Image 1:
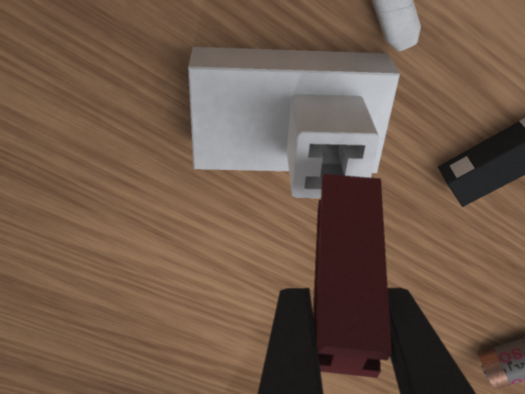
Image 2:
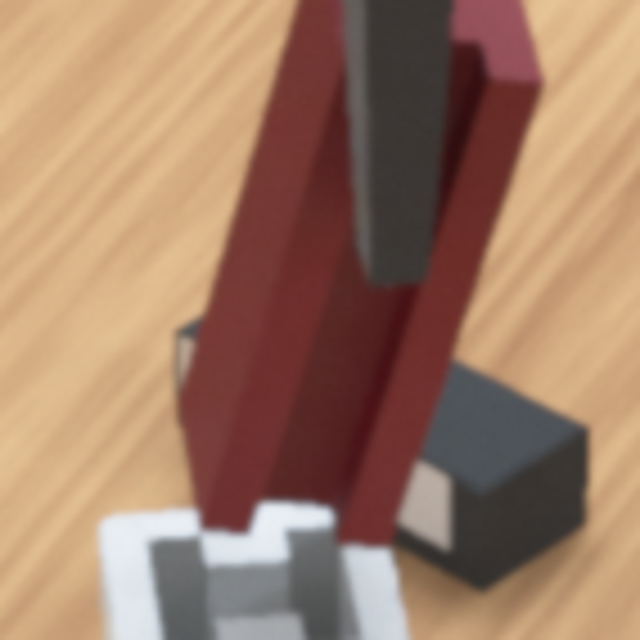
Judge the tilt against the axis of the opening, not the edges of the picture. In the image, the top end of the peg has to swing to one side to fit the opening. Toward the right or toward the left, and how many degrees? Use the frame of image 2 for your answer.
Toward the left, 14°

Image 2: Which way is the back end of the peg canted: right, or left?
It's canted right.

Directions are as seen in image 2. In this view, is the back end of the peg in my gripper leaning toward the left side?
No

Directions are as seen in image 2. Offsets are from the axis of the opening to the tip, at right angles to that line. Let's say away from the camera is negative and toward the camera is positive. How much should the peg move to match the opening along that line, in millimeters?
+4.3 mm

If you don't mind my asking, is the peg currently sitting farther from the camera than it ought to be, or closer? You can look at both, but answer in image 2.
farther

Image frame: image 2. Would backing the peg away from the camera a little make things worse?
Yes

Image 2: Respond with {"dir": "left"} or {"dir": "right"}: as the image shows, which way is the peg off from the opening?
{"dir": "right"}

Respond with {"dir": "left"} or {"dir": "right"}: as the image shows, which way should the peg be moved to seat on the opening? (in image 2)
{"dir": "left"}

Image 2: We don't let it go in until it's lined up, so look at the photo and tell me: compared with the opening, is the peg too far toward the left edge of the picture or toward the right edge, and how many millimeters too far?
Toward the right edge, 3.2 mm

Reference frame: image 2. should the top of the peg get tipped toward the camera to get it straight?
no

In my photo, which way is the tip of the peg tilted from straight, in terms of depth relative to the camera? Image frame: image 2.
Away from the camera
